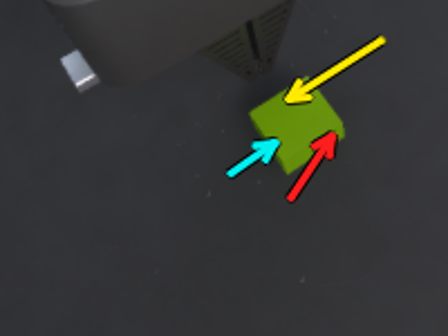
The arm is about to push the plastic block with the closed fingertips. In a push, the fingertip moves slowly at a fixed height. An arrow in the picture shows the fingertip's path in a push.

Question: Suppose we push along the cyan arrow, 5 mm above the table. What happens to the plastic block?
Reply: It slides along with almost no turn.
